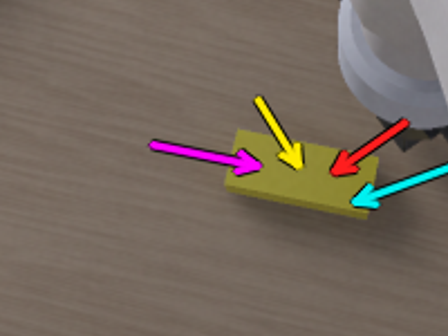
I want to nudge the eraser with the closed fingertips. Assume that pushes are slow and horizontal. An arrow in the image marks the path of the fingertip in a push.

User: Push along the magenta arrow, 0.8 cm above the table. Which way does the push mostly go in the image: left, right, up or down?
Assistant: right

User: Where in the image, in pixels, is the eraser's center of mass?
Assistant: (302, 174)

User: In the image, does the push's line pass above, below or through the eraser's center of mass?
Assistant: Through it

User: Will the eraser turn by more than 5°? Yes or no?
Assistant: No
